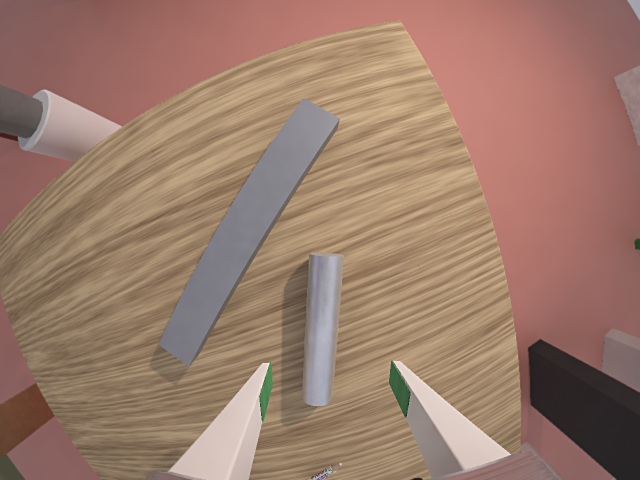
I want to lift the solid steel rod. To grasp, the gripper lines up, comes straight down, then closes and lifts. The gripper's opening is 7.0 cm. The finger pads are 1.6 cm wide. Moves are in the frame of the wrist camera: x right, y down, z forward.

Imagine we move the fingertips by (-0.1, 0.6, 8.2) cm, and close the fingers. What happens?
It slips out of the fingers as they lift.

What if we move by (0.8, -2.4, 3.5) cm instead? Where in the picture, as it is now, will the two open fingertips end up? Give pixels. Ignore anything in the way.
(289, 319) and (390, 318)

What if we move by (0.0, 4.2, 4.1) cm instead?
(283, 397) and (374, 395)
